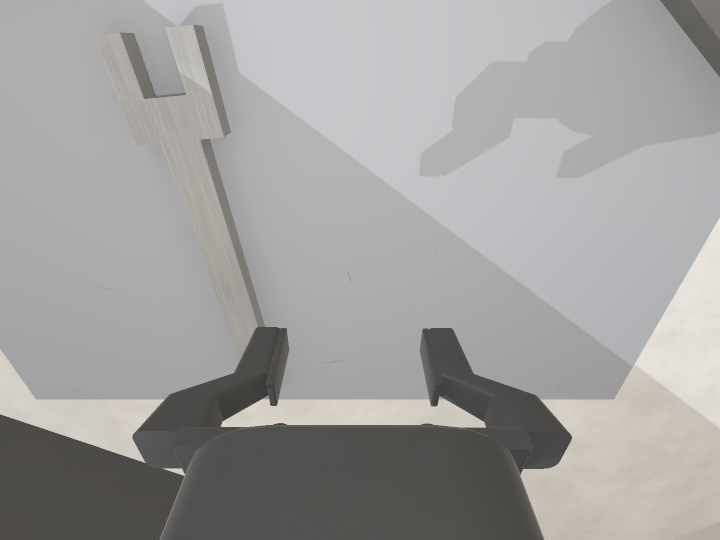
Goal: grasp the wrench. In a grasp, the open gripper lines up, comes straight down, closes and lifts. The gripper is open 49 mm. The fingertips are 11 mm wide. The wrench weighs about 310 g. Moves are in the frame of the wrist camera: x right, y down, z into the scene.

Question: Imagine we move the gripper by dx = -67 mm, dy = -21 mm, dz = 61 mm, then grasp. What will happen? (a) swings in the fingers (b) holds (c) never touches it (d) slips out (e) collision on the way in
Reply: b

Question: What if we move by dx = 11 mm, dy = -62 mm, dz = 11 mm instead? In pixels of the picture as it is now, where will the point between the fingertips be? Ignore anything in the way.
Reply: (383, 177)

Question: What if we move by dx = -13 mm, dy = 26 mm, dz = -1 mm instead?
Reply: (319, 409)

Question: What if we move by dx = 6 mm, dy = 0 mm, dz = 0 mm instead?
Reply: (371, 338)

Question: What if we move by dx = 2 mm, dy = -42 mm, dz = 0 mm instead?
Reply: (360, 224)

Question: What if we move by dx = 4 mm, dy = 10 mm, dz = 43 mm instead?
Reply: (364, 343)

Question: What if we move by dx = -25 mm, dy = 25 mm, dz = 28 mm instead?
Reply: (299, 383)
